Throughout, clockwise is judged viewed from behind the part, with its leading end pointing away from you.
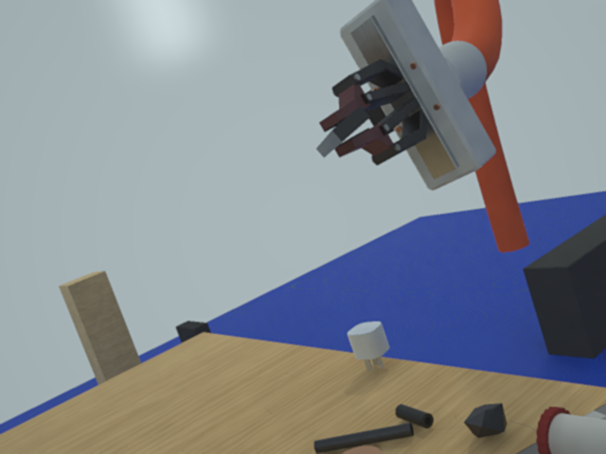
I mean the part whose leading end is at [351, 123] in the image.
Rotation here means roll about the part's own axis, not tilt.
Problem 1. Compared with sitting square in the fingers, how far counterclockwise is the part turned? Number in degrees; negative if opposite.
-10.6
